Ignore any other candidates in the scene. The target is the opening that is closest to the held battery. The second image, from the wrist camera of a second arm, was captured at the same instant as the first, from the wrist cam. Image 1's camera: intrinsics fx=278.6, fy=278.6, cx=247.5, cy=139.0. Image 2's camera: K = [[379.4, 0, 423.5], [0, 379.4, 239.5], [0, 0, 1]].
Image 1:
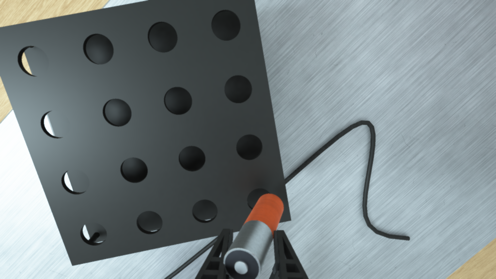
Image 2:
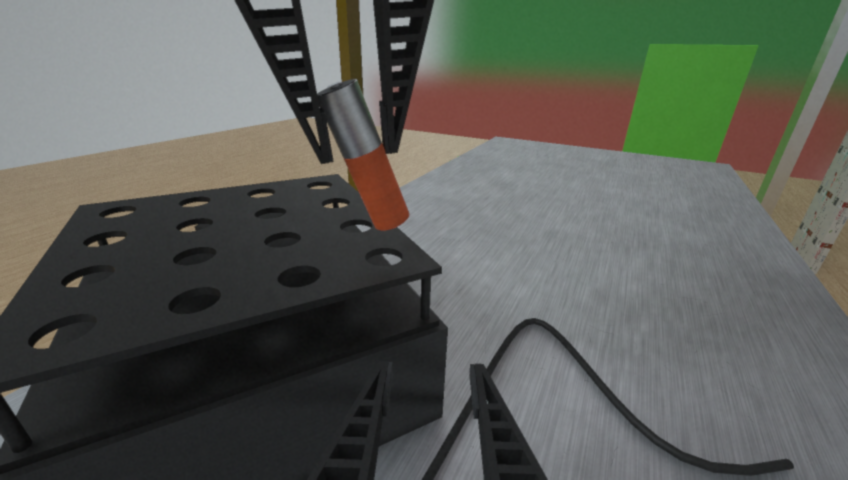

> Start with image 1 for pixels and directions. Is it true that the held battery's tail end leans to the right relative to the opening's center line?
no
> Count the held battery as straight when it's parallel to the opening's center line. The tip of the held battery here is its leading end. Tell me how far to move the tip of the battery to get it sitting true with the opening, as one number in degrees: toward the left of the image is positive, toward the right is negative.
19.5°
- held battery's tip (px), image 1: (270, 206)
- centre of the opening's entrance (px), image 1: (259, 200)
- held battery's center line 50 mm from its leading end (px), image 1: (250, 247)
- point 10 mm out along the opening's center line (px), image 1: (261, 206)
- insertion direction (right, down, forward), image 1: [-0.07, -0.21, 0.97]
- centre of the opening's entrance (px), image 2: (383, 256)
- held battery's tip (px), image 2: (392, 220)
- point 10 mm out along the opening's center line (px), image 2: (383, 238)
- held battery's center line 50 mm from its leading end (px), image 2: (350, 122)
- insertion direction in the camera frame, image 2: [-0.02, 0.90, 0.45]
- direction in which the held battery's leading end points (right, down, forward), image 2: [0.31, 0.80, 0.52]
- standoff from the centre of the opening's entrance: 17.6 mm
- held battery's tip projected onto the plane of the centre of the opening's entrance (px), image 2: (392, 251)
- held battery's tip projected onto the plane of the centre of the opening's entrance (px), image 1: (266, 195)
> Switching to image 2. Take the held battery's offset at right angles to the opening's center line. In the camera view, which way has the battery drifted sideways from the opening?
To the right
